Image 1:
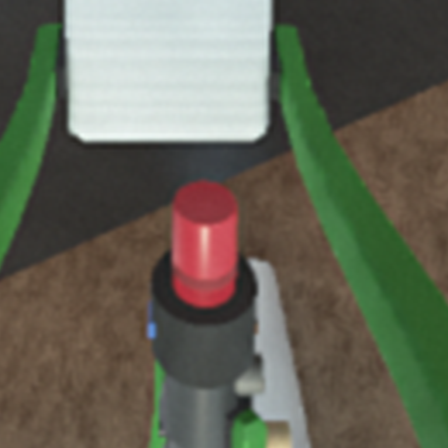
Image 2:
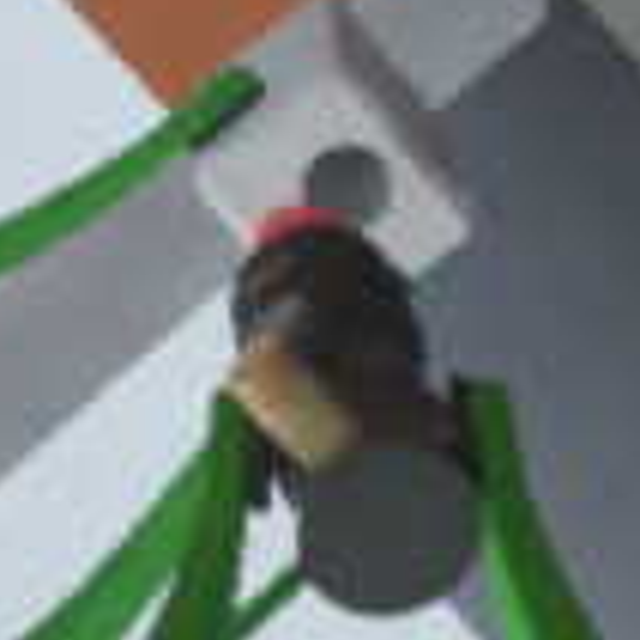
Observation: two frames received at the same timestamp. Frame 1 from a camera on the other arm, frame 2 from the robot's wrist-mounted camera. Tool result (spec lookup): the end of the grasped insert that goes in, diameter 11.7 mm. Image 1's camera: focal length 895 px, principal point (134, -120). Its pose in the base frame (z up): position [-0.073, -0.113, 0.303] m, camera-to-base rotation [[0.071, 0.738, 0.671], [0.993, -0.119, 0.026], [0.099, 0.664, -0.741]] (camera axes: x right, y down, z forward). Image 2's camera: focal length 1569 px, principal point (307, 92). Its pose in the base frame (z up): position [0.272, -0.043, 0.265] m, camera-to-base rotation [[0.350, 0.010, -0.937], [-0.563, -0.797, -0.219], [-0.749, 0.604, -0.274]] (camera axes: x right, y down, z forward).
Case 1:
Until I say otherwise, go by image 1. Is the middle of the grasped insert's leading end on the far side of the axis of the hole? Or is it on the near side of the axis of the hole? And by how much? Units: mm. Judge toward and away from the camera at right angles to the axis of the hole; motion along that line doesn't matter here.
near side, 5.8 mm
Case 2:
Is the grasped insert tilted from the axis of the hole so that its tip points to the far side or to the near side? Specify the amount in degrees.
near side, 6.3 degrees
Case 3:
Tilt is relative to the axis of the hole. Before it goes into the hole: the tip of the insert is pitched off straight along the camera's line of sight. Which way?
Toward the lens
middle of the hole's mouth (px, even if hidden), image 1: (174, 93)
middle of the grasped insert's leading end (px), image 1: (205, 202)
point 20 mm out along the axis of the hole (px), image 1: (173, 187)
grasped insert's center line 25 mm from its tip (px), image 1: (203, 304)
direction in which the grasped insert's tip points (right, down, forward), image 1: [-0.02, -0.92, -0.38]
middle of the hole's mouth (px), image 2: (348, 188)
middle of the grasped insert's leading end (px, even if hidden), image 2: (295, 244)
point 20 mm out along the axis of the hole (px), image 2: (360, 251)
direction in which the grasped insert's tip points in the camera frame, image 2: [-0.13, -0.27, 0.95]
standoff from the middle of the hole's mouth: 18.8 mm
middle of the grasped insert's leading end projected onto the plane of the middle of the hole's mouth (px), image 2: (290, 185)
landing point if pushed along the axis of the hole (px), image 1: (206, 111)
